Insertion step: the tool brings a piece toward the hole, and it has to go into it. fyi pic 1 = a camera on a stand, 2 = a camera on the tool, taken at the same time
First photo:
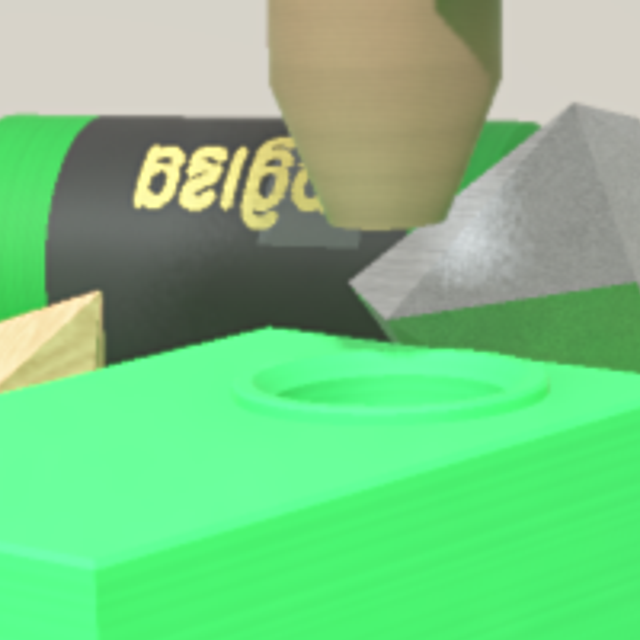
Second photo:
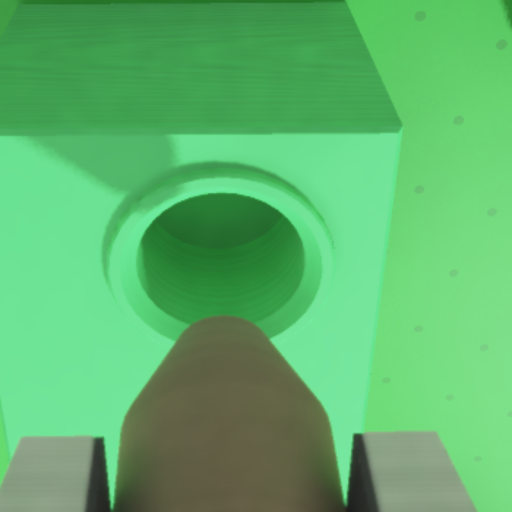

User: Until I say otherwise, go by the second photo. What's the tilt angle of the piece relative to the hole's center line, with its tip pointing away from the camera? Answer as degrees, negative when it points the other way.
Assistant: 0
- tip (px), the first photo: (387, 220)
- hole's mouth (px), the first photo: (390, 377)
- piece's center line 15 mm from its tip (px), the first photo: (385, 58)
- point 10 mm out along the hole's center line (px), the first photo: (389, 272)
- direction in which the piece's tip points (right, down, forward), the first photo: [0.05, 0.95, 0.31]
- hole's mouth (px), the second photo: (220, 273)
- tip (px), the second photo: (222, 352)
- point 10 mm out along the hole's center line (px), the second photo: (222, 324)
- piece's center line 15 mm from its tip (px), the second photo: (226, 457)
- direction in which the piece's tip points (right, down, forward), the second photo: [0.00, -0.50, 0.87]
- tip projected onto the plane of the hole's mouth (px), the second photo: (219, 273)
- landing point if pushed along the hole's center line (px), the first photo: (389, 376)
